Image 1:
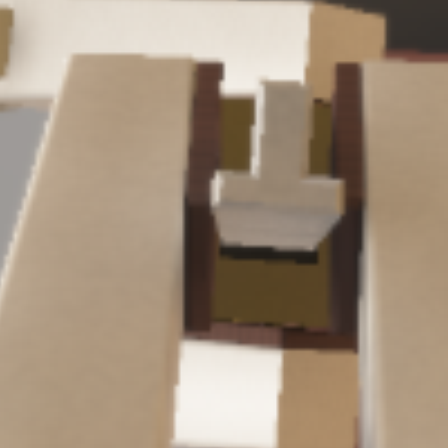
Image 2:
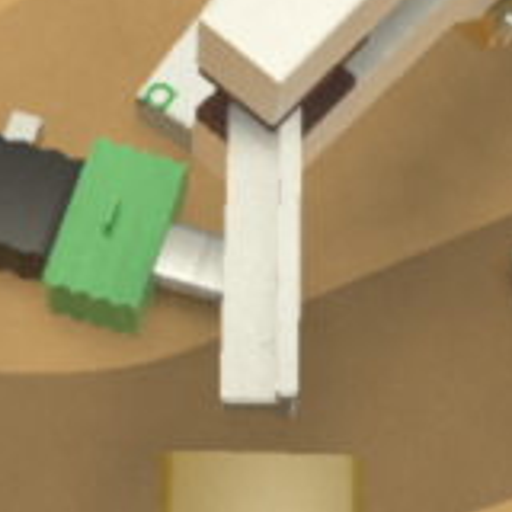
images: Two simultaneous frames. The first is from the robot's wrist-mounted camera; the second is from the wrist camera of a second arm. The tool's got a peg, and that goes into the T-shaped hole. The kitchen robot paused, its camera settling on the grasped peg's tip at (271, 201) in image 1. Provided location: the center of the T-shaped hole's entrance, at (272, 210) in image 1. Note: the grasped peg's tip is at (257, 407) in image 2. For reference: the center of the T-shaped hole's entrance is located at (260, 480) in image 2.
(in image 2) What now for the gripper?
It's lined up and straight, so slide it straight in.
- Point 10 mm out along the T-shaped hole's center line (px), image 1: (272, 203)
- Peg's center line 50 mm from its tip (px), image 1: (280, 150)
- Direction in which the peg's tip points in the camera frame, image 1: [-0.04, 0.28, 0.96]
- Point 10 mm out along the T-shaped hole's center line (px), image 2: (262, 377)
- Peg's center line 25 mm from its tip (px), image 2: (263, 167)
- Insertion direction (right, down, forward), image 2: [-0.03, 0.93, -0.36]
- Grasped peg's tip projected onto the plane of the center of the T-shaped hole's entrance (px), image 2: (256, 480)
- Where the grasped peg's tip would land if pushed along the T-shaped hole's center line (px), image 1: (270, 206)
